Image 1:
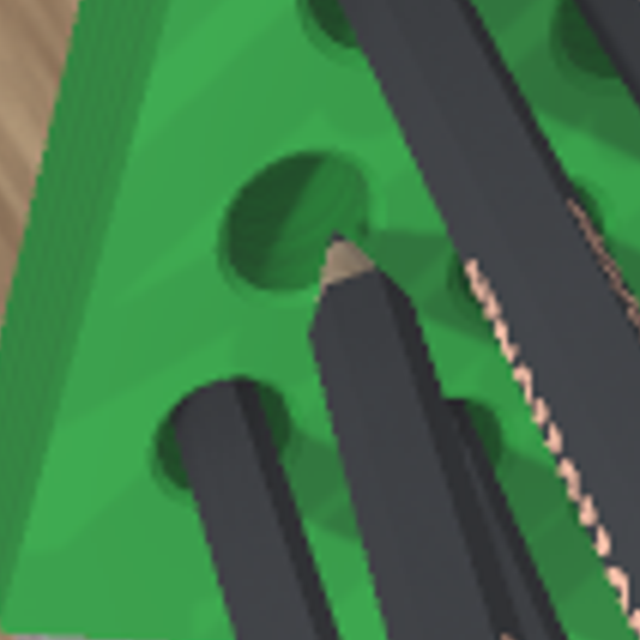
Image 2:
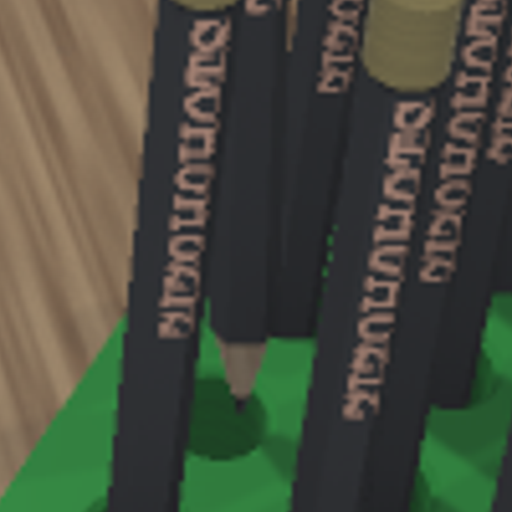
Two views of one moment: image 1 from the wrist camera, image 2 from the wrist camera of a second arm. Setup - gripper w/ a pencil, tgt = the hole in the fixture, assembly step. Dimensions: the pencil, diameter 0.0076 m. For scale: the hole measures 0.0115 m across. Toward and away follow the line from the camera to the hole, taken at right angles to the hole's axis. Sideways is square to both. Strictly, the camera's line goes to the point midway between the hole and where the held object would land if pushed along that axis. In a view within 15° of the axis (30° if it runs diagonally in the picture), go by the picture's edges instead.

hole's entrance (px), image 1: (300, 231)
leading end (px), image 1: (335, 235)
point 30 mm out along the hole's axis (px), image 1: (390, 460)
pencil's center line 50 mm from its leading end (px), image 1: (445, 608)
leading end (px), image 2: (240, 411)
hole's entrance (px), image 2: (217, 412)
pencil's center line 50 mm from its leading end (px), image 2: (250, 47)
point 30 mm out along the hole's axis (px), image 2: (242, 224)
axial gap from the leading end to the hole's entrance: 1.2 mm
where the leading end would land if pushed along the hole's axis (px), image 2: (239, 418)
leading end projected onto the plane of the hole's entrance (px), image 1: (332, 227)
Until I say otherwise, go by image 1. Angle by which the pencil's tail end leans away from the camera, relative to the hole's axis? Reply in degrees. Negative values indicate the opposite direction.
-6
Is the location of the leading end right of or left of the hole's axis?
right
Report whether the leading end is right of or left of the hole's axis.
right
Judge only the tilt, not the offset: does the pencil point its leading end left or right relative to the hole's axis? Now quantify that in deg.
right, 3°
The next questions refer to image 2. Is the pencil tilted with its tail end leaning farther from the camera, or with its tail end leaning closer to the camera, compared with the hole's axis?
farther
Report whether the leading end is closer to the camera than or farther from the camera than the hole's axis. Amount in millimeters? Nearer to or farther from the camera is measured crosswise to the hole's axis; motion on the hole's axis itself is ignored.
closer, 0.3 mm
